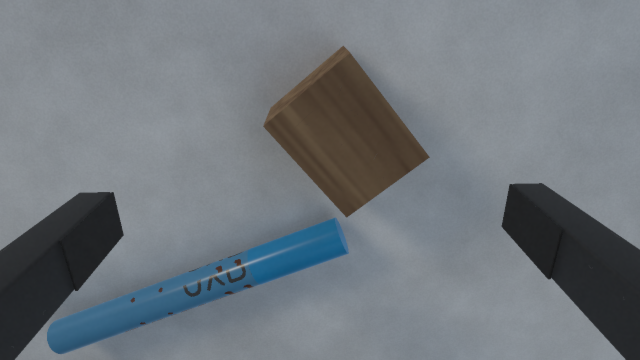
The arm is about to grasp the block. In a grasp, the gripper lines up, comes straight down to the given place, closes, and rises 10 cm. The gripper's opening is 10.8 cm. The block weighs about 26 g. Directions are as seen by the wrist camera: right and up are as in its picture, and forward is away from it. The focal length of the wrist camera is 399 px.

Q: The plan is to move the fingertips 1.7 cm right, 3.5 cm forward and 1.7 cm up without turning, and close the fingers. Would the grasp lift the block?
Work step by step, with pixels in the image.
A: Open fingertips: [214, 158] and [506, 152]
Their height above the table: 1.5 cm
Way in: clear.
The fingers overlap it by 1.2 cm from their tips.
Width at the pads: 4.8 cm
Once gripped, the pads press on it about 15° from head-on.
Weight: about 26 g
Center of mass: [344, 130], 1.0 cm horizontally from the middle of where it's gripped
The pads can hold that.
Answer: Yes

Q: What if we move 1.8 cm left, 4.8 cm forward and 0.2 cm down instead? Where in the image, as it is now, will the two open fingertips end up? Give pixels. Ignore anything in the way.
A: [134, 207] and [404, 202]

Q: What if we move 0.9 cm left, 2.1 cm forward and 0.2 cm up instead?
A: [123, 203] and [448, 196]

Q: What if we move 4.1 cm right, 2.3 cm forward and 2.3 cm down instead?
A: [274, 276] and [593, 268]

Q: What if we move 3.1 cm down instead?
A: [119, 324] and [505, 314]
